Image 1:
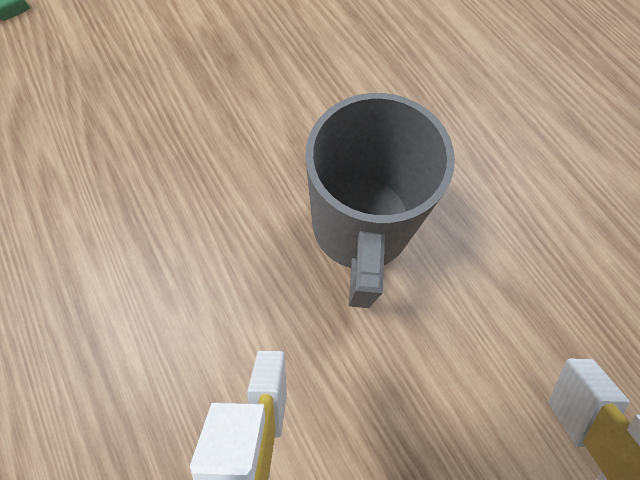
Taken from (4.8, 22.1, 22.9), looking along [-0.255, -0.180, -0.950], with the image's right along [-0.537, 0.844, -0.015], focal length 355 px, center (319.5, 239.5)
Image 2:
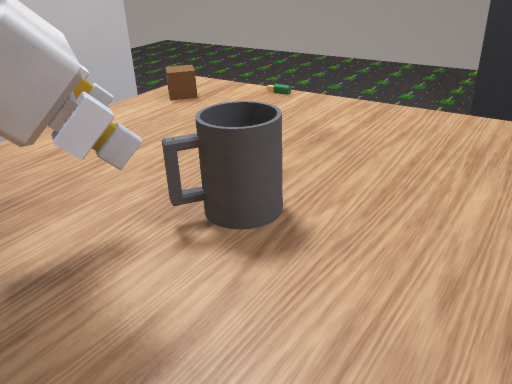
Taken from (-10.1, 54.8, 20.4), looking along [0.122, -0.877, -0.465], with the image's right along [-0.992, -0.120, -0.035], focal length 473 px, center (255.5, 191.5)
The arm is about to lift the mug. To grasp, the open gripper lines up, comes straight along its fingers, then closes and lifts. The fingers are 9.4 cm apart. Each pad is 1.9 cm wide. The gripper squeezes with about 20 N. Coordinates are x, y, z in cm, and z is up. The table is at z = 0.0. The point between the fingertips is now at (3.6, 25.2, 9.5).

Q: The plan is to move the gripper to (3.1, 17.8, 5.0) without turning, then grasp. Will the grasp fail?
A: Yes.
